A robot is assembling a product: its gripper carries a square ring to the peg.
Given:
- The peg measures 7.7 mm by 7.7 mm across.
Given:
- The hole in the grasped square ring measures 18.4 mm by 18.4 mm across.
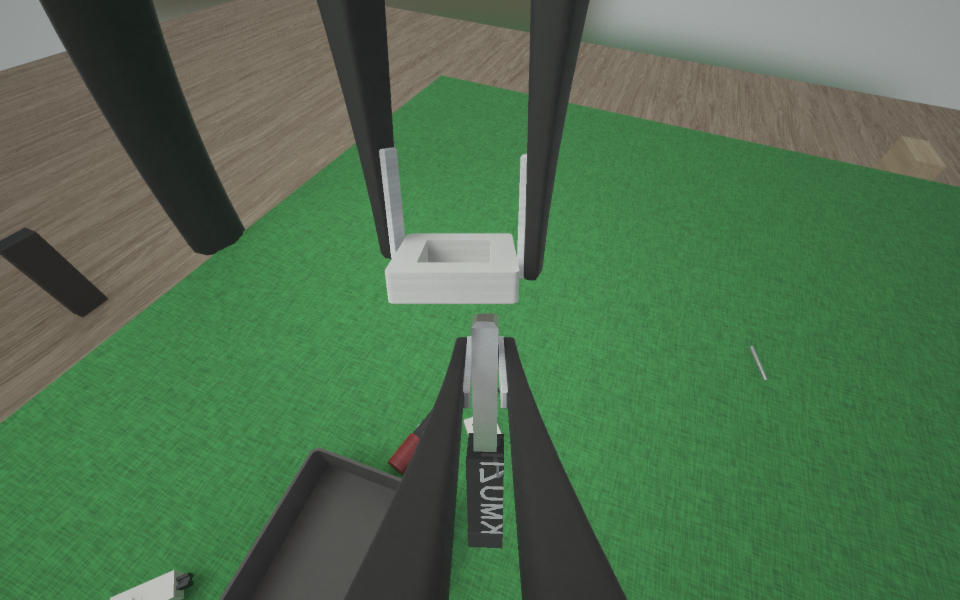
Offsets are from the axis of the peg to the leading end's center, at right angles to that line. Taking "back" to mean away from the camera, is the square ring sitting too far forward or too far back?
too far back
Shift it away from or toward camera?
Toward
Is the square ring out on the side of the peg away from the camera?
Yes
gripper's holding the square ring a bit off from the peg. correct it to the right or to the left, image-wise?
to the right
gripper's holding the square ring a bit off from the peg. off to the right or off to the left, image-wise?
to the left
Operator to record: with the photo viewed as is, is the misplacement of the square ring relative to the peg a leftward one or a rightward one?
Leftward
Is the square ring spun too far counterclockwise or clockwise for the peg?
Counterclockwise
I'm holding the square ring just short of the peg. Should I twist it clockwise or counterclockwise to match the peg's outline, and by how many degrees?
Clockwise, 2 degrees.
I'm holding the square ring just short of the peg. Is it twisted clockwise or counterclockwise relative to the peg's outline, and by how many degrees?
Counterclockwise, 2 degrees.
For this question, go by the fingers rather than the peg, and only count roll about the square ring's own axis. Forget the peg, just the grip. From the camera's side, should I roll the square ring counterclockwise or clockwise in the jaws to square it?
clockwise
